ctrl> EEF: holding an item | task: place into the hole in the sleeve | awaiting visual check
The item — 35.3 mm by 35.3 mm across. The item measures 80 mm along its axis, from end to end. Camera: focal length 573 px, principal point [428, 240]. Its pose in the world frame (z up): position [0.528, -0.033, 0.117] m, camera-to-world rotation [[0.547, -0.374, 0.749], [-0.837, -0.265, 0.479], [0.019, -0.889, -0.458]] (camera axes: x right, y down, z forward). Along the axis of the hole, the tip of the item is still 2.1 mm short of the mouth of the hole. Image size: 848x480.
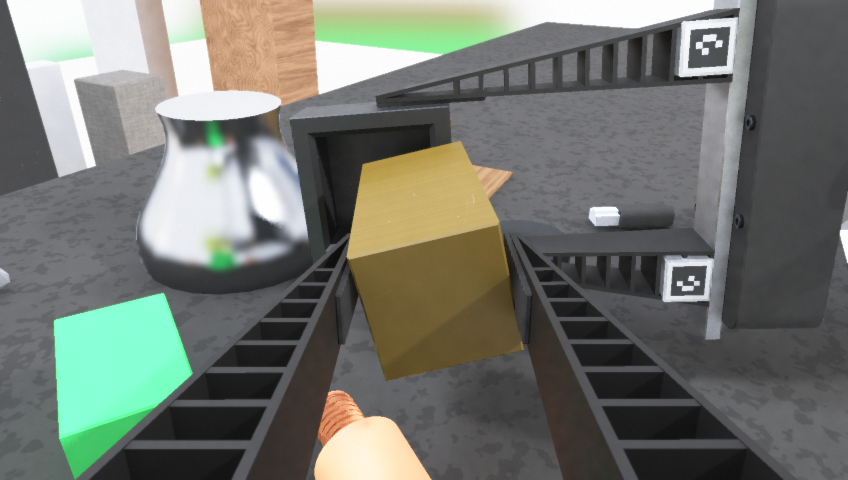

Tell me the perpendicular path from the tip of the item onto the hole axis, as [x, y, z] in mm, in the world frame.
[-8.7, 14.2, 2.1]
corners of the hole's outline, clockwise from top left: [313, 138], [429, 129], [437, 238], [329, 246]
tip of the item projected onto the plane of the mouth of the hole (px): [422, 196]
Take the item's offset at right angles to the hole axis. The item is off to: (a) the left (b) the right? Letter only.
b
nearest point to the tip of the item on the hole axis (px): [376, 191]
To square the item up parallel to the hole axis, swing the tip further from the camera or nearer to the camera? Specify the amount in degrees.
1.7 degrees further
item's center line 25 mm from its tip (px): [426, 223]
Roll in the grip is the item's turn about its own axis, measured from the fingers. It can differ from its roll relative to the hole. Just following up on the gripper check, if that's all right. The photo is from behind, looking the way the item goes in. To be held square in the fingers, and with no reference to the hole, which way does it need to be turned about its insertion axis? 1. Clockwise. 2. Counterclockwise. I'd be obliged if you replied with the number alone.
1
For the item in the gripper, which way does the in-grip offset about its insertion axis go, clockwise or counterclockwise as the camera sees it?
counterclockwise
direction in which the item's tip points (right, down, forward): [-0.06, -0.39, 0.92]
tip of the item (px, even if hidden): [422, 198]
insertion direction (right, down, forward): [0.01, -0.35, 0.94]
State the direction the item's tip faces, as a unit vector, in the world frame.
[0.80, 0.59, -0.08]
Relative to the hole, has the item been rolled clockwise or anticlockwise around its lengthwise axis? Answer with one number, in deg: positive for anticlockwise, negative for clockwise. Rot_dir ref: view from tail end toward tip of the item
8.5
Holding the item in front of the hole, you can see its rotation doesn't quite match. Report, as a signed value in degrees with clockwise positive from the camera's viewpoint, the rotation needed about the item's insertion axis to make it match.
+8.5 degrees
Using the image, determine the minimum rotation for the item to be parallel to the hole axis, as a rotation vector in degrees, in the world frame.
[-2, 2, -4]
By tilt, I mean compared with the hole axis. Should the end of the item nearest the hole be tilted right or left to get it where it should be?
right
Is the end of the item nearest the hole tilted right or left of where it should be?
left
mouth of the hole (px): [377, 190]
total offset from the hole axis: 16.8 mm
